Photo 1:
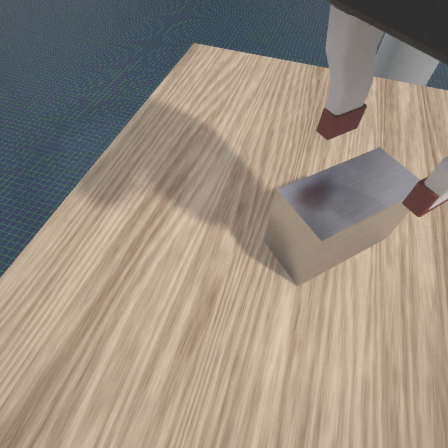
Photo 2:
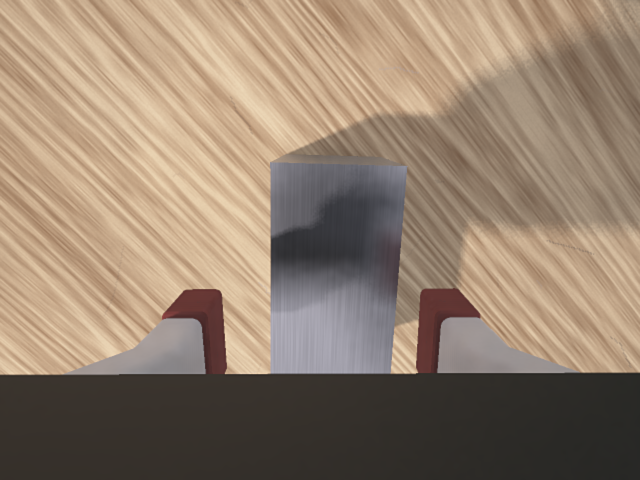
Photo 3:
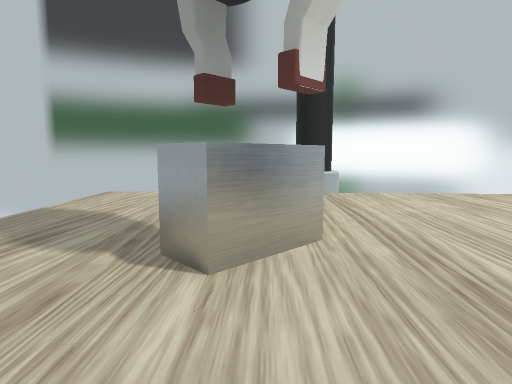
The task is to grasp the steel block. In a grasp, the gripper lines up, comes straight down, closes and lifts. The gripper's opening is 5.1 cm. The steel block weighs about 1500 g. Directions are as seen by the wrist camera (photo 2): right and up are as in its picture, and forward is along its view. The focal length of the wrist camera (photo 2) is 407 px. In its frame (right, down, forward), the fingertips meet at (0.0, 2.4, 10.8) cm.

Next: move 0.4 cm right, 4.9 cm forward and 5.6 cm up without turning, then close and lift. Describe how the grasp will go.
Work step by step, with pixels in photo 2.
Open fingertips: (264, 157) and (396, 156)
Their height above the table: 1.8 cm
Way in: clear.
The fingers overlap it by 3.7 cm from their tips.
Width at the pads: 4.0 cm
Once gripped, the pads press on it head-on.
Weight: about 1500 g
Center of mass: (331, 268), 3.9 cm horizontally from the middle of where it's gripped
That's more twist than the pads can resist.
Answer: It swings in the fingers, since they grip too far from its center of mass.

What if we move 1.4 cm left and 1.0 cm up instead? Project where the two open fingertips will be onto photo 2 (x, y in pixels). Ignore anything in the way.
(170, 293) and (363, 292)

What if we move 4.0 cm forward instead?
(250, 306) and (391, 306)
